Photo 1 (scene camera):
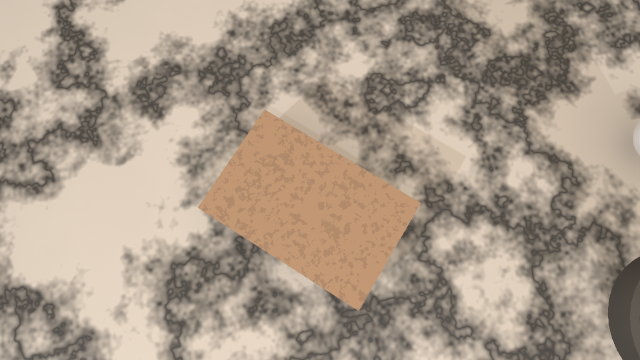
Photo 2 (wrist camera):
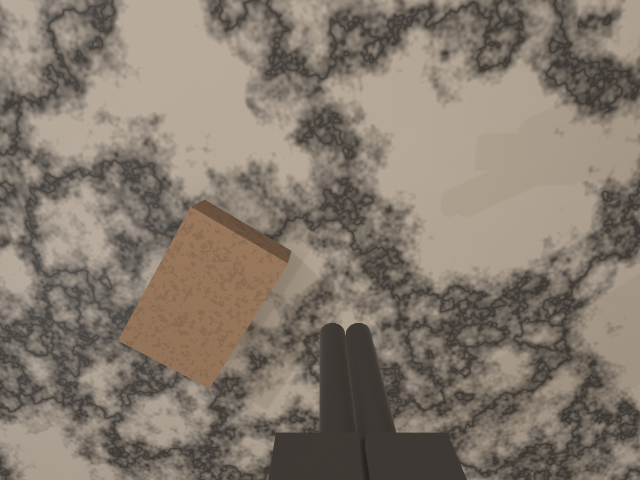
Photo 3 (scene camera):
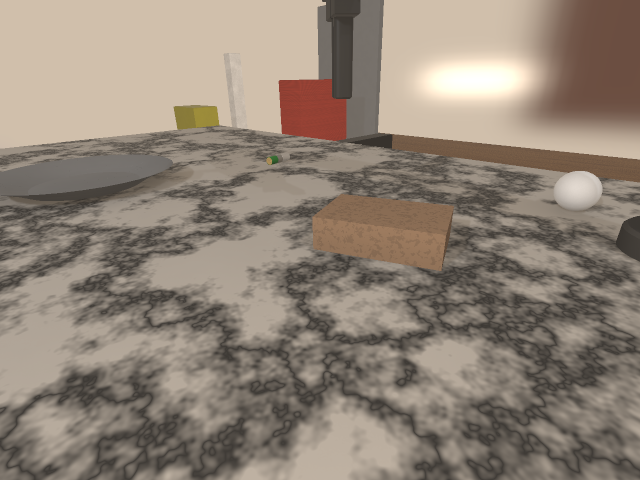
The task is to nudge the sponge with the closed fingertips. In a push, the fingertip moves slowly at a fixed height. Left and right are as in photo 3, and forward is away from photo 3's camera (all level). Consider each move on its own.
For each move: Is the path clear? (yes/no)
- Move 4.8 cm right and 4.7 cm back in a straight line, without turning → yes
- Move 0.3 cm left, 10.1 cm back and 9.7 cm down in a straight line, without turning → no
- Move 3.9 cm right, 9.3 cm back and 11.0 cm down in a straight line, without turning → no
